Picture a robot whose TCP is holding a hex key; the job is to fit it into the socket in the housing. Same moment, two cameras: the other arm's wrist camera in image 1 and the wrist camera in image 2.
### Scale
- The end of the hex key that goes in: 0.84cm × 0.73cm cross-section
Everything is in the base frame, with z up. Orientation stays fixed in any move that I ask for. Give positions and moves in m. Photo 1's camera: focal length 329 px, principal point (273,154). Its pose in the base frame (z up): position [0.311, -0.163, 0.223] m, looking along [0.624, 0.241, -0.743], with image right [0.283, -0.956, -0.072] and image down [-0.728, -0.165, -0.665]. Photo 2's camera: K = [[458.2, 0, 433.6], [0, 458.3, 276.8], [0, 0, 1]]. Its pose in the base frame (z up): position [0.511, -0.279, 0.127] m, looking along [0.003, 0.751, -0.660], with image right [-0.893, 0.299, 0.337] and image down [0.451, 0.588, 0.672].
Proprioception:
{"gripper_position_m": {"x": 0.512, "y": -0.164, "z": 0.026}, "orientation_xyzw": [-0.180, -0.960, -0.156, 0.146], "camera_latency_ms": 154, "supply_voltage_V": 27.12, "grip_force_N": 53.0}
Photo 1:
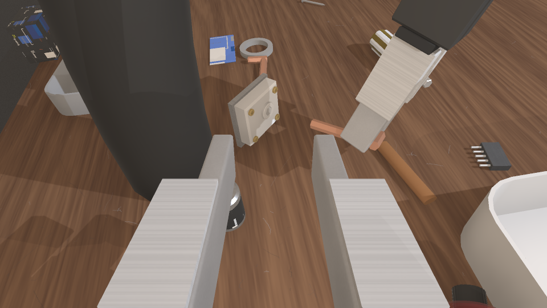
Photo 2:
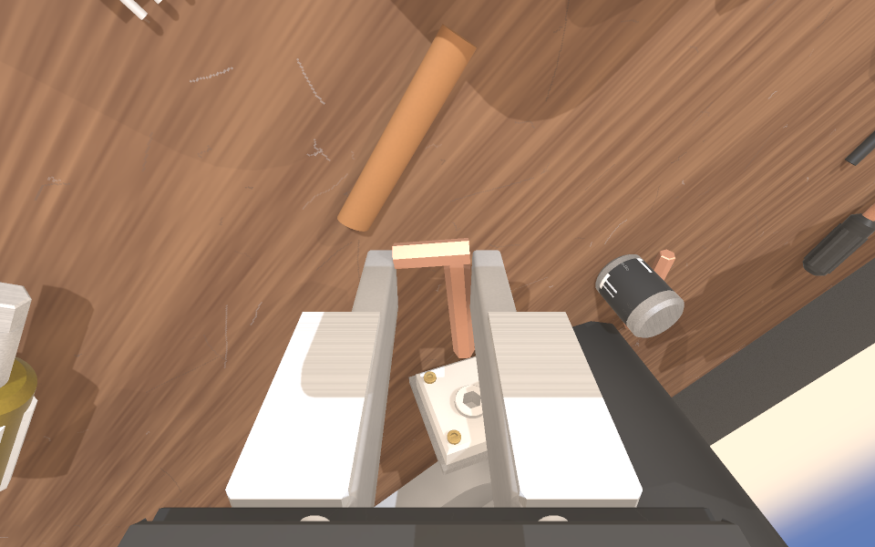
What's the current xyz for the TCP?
{"x": 0.512, "y": -0.164, "z": 0.026}

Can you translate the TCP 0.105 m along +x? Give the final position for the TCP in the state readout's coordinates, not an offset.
{"x": 0.617, "y": -0.164, "z": 0.026}
